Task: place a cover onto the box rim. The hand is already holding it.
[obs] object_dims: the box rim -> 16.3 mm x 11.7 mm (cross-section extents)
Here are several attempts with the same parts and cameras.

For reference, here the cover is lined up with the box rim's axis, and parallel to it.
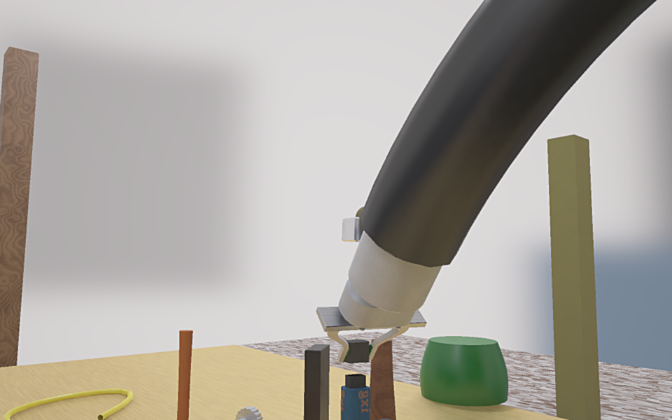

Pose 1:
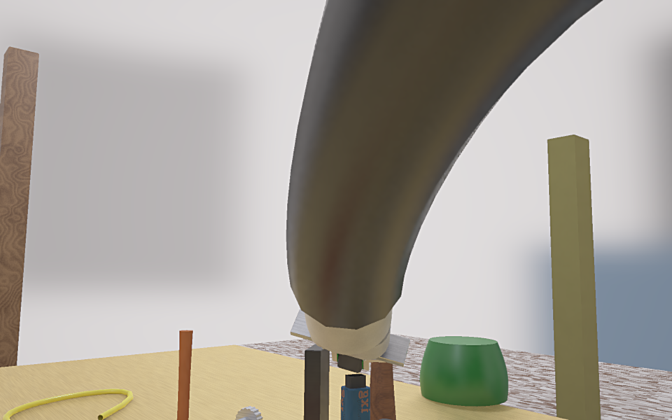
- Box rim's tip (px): x=355, y=375
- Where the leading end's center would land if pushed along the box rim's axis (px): x=350, y=374
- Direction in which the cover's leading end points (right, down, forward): [-0.16, 0.97, 0.20]
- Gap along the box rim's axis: 7.1 mm

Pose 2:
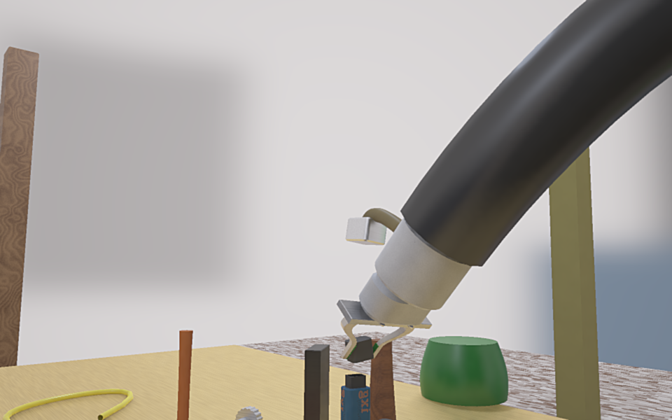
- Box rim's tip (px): x=355, y=375
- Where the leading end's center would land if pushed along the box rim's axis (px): x=360, y=374
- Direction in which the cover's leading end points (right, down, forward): [0.13, 0.99, 0.00]
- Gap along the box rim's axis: 13.5 mm

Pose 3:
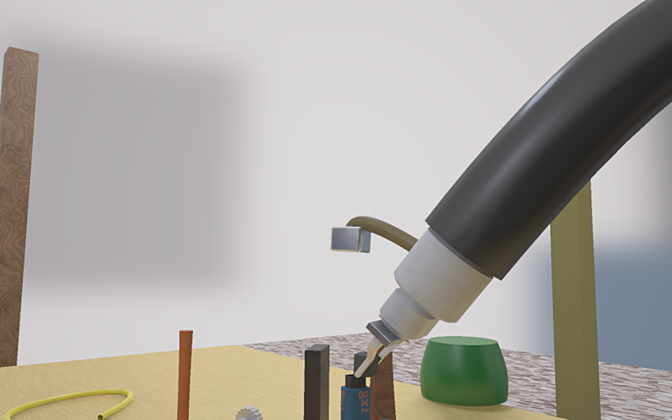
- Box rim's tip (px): x=355, y=375
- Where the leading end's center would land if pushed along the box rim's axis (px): x=366, y=377
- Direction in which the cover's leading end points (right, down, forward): [-0.01, 0.99, -0.11]
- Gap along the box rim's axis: 1.9 mm
